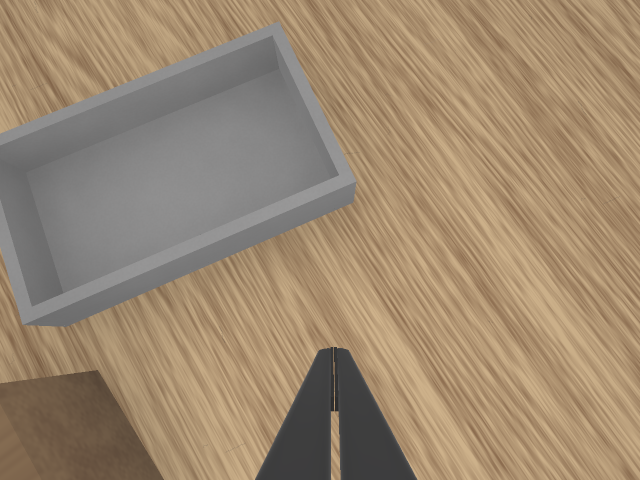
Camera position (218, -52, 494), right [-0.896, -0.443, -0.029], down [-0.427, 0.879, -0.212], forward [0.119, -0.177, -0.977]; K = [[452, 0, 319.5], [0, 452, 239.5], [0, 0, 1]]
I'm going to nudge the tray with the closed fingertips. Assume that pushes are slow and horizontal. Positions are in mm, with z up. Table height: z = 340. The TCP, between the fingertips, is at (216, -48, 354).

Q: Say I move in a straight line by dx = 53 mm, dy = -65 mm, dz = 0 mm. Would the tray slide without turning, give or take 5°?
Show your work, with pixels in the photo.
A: The push goes from (333, 353) to (276, 103).
In the photo, it goes mostly up.
The center of mass is at (175, 178). Projected to the push's height, it's at (168, 171).
The push's line passes right of the center of mass.
Pushing up, right of the center of mass, turns it counterclockwise.
Answer: No

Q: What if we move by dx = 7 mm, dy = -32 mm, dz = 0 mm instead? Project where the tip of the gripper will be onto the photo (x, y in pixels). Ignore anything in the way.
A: (356, 248)

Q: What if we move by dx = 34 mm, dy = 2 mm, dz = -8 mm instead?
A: (236, 309)

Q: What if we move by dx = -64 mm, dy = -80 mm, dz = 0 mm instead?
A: (630, 211)

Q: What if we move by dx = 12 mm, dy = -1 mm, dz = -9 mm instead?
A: (301, 331)
